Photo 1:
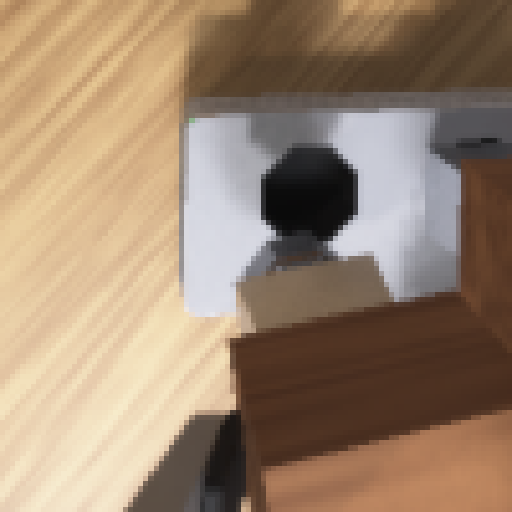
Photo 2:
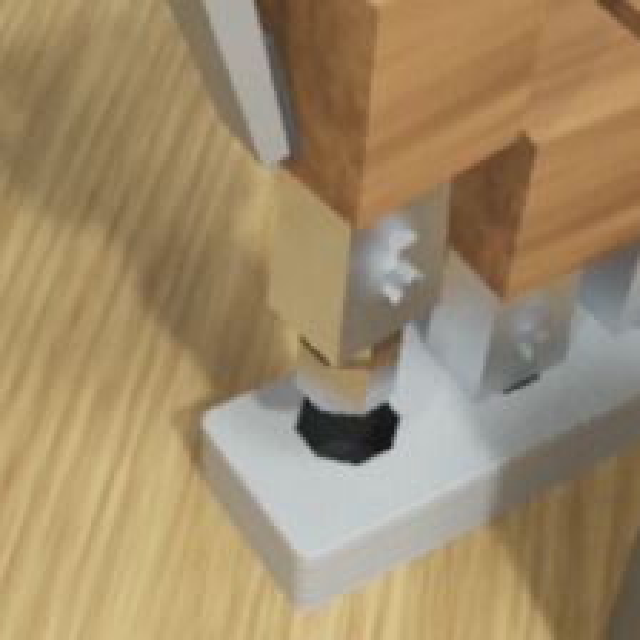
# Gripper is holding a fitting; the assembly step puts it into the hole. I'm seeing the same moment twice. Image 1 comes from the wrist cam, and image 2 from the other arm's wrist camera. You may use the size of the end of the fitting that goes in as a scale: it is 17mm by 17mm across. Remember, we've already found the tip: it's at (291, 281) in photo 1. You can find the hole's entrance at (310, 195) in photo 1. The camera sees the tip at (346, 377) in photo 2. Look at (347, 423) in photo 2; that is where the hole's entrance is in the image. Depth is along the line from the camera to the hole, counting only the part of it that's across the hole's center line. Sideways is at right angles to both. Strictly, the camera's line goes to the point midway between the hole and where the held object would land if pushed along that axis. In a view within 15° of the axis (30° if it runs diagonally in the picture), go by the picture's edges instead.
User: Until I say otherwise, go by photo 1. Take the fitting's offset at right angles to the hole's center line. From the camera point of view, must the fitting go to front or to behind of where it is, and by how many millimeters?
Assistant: To front, 3 mm
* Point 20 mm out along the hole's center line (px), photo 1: (329, 223)
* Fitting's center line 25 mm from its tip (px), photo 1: (317, 335)
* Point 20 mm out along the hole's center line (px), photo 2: (354, 353)
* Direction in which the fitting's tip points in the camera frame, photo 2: [-0.03, 0.55, 0.84]
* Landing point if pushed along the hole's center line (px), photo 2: (337, 468)
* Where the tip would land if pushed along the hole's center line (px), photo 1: (271, 238)
